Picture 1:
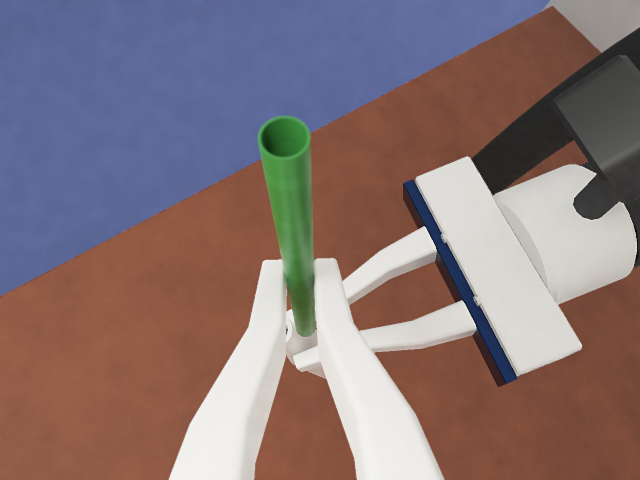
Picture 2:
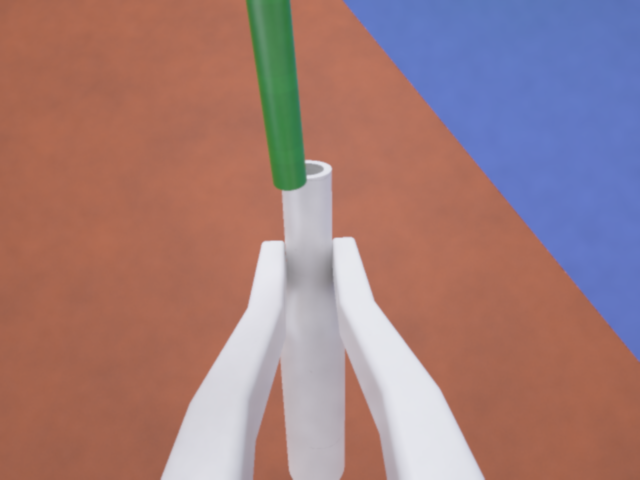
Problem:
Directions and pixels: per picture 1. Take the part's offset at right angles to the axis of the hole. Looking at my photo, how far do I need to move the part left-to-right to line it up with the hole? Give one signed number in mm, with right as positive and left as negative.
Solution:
-14 mm

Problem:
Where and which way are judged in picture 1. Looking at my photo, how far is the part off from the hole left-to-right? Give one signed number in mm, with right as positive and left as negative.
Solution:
+14 mm

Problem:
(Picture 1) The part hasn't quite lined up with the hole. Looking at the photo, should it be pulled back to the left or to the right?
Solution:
It should be pulled back to the left.

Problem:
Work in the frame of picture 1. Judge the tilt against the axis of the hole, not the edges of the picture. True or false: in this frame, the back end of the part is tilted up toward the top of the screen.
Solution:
True

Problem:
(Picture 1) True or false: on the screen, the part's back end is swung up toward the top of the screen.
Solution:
True

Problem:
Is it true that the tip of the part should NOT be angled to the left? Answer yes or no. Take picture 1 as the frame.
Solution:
yes
